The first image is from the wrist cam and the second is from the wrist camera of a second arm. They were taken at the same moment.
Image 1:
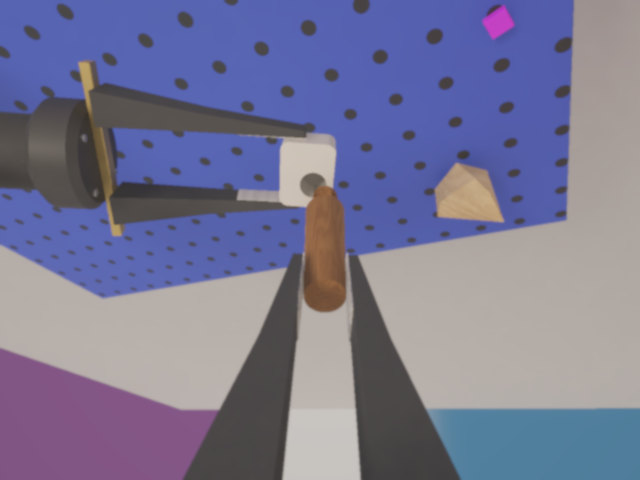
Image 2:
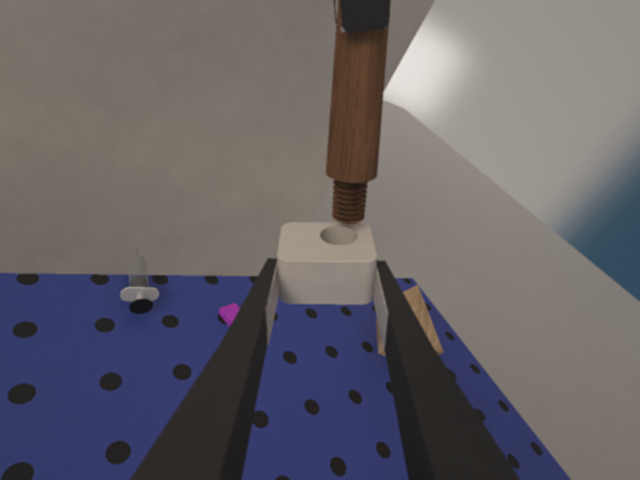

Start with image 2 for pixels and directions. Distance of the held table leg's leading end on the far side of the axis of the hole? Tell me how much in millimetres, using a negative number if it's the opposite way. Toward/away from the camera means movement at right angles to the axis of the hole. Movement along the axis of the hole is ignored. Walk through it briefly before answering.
Image 2: leading end at (348, 216), hole at (338, 235)
Image 1: leading end at (325, 196), hole at (313, 185)
Let g be the gap along the axis, d the offset away from image 2's camera, and s the offset to the right in image 2
s ≈ 3.9 mm
In image 2 it looks 9.0 mm out along the axis: 0.87 g + 0.5 d - 0.01 s = 9.0
In image 1 it looks 8.2 mm across the axis (right is positive): 1.0 d - 0.07 s = 8.2
Solving: g = 5.5 mm, d = 8.5 mm
Answer: +8.5
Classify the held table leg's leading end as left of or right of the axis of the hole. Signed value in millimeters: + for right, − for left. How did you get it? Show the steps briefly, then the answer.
Leading end at (348, 216), hole at (338, 235)
Gap along the axis ≈ 5.5 mm
Pushed straight in, it lands at (347, 227)
Its miss has a component of 8.3 px right
Scale that way ≈ 2.11 px/mm
Offset = 8.3 / 2.11 = 3.9 mm
Answer: +3.9
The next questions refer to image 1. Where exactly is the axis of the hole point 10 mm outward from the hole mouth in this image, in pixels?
(312, 191)
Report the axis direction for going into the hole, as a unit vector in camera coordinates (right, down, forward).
[0.02, -0.51, 0.86]
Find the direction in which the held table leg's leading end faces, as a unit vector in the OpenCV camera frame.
[0.01, -0.52, 0.85]
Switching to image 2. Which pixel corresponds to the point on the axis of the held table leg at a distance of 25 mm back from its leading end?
(351, 166)
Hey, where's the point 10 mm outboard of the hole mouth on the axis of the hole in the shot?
(339, 216)
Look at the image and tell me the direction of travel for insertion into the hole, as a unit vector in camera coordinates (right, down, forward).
[-0.02, 0.86, 0.51]
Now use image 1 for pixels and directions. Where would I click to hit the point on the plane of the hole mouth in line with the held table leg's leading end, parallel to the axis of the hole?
(325, 193)
